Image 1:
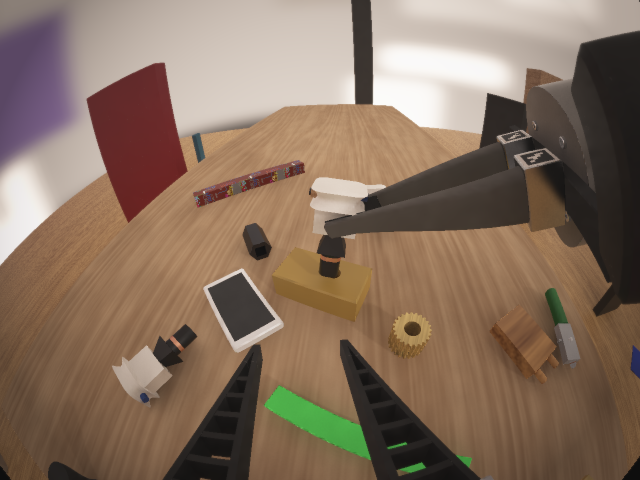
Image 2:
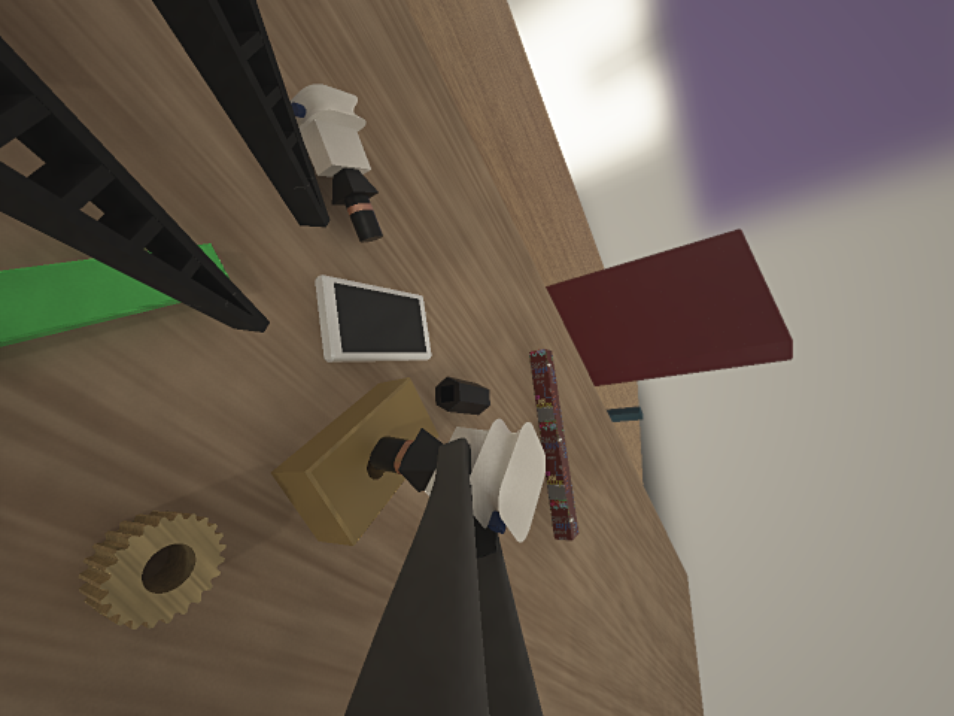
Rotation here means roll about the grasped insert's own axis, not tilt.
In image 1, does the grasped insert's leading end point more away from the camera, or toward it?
away

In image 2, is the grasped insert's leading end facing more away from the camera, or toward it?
away

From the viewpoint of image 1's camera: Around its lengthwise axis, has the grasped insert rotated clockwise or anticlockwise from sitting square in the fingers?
anticlockwise
